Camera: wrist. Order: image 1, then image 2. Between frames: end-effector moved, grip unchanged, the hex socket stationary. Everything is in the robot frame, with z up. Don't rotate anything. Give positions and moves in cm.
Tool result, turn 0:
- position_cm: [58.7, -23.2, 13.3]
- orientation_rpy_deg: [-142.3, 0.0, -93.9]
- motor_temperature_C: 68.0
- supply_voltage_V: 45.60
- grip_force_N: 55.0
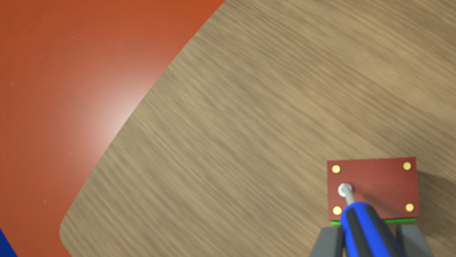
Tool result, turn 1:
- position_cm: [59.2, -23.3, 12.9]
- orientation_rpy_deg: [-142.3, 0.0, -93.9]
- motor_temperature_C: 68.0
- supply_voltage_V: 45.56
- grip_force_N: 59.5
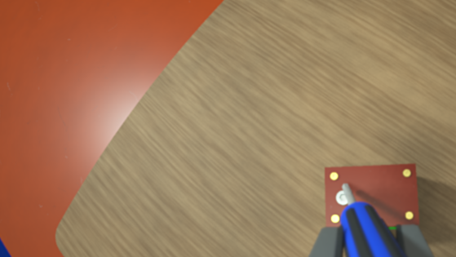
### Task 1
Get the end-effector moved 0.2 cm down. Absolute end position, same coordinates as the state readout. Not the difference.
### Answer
[59.2, -23.3, 12.7]

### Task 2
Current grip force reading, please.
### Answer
59.5 N

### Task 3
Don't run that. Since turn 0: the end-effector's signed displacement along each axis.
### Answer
[0.5, -0.1, -0.4]
